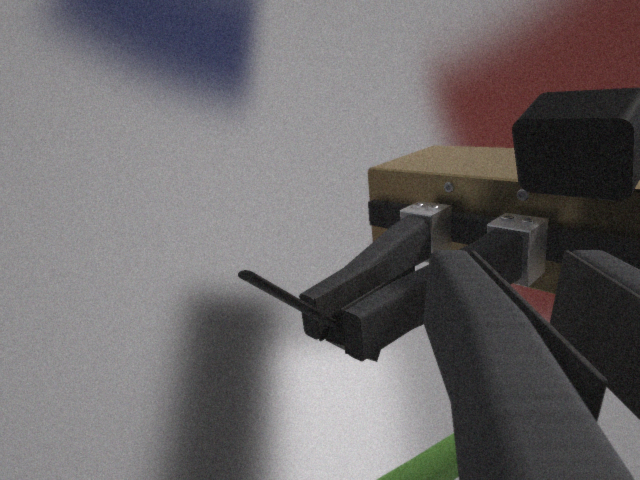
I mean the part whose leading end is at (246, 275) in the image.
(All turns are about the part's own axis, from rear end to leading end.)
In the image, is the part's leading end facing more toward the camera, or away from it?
toward
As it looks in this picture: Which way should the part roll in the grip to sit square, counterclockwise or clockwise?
clockwise
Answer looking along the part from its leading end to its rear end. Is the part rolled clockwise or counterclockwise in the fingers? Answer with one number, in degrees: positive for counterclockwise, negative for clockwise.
7
